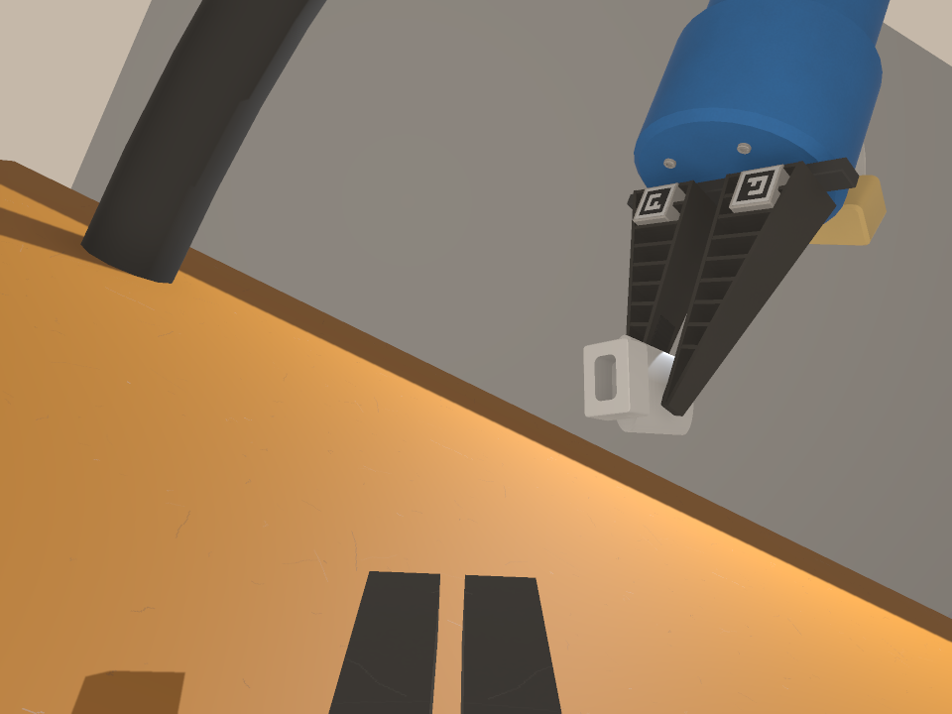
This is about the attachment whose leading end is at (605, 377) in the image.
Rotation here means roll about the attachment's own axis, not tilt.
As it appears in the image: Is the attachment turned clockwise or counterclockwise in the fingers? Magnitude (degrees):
counterclockwise, 12°
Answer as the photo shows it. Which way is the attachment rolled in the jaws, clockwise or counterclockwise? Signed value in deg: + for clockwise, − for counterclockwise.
-12
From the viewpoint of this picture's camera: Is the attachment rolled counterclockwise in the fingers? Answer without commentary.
yes
